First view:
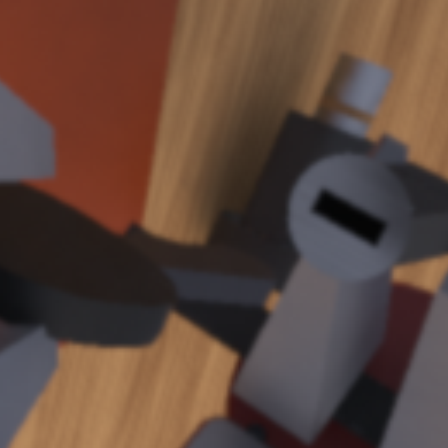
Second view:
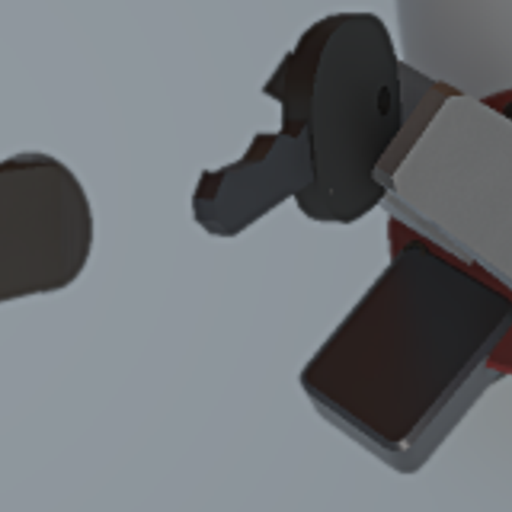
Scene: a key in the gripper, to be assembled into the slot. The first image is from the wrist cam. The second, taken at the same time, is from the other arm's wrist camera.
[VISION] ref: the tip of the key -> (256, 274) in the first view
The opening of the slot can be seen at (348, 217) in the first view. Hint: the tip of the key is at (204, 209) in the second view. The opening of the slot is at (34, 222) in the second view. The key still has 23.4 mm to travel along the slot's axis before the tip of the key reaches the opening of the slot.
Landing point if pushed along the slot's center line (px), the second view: (73, 237)
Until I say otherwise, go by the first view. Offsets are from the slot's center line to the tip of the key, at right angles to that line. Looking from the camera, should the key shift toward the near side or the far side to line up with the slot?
Near side
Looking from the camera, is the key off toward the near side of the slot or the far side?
Far side
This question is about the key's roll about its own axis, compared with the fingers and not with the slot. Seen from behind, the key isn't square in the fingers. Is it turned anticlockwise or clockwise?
clockwise
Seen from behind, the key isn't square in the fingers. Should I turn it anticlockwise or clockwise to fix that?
anticlockwise
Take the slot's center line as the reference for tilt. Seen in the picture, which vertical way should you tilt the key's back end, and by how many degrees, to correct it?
Down, 9°
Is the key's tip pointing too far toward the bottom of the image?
Yes
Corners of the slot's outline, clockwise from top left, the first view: (321, 186), (389, 223), (376, 248), (309, 211)
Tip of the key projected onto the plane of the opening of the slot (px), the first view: (338, 259)
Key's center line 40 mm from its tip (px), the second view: (358, 108)
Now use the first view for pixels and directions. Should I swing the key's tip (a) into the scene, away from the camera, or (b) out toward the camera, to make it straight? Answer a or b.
a
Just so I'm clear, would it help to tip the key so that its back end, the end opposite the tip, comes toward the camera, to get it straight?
Yes
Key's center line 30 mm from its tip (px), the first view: (62, 251)
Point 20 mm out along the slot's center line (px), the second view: (148, 200)
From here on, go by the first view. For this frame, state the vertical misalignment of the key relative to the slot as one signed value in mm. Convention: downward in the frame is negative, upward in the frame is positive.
-4.5 mm
